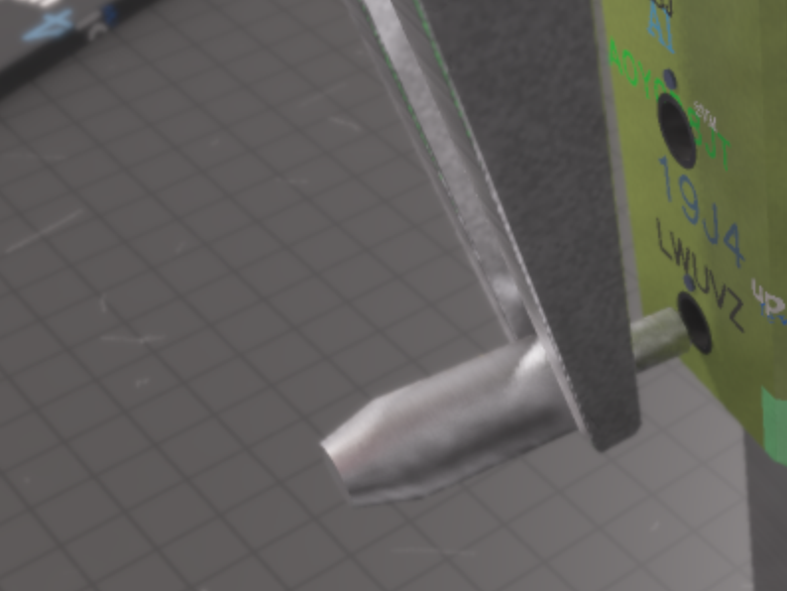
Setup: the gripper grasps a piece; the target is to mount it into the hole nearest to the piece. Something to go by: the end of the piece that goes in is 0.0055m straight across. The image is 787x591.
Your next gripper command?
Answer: It's lined up and straight, so slide it straight in.
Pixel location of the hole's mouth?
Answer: [694, 323]
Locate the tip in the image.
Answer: [683, 327]
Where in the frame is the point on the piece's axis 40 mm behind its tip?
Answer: [361, 465]
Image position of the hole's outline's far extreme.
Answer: [686, 326]
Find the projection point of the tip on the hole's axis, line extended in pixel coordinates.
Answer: [683, 327]
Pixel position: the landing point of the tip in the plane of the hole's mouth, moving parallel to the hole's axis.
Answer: [694, 322]
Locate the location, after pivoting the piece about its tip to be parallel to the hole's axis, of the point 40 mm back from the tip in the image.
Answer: [361, 466]
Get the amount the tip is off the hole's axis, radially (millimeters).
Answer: 0.1 mm
